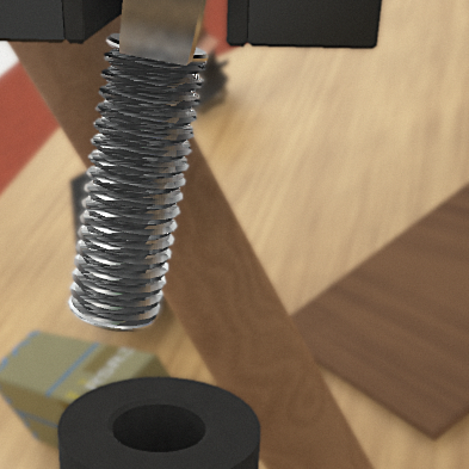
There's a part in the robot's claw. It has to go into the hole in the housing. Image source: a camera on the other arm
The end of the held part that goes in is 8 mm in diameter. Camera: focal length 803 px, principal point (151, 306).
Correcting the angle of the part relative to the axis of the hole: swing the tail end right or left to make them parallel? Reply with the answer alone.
left
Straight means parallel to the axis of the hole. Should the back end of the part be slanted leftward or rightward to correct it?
It should be slanted leftward.
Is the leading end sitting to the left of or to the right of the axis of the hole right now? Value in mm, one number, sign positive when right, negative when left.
-4.0
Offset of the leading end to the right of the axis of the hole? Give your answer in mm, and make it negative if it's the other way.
-4.0
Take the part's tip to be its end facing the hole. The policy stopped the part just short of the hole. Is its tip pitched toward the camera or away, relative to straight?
Its tip is pitched away from the camera.
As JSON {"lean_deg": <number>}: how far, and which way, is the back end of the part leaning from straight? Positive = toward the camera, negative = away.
{"lean_deg": 3}
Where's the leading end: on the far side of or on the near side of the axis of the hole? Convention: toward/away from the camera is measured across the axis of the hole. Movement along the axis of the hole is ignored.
far side
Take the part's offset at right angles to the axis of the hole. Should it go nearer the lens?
Yes
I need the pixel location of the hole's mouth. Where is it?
(159, 423)
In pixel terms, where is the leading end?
(112, 311)
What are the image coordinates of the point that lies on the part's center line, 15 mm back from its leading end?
(142, 140)
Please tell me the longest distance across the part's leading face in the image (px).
89
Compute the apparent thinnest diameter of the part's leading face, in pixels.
39
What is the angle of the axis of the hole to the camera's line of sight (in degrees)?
59
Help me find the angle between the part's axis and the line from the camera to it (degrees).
64
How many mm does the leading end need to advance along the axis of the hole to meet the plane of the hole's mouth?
10.6 mm
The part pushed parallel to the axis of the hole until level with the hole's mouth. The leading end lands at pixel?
(115, 418)
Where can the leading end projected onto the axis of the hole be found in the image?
(159, 315)
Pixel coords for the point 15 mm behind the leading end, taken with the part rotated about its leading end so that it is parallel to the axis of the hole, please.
(109, 135)
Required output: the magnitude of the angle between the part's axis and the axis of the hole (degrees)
10
